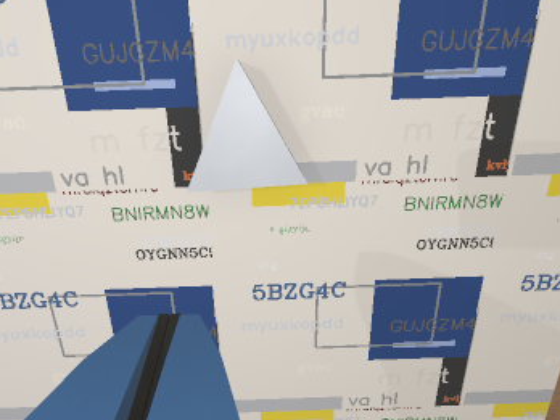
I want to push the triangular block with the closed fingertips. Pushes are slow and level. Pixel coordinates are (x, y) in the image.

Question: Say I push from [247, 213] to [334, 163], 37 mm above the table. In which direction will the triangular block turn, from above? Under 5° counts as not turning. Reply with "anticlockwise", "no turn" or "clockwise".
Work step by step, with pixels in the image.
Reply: In the image, it goes mostly right.
The center of mass is at [244, 142]. Projected to the push's height, it's at [243, 146].
The push's line passes below the center of mass.
Pushing right, below the center of mass, turns it counterclockwise.
Answer: anticlockwise
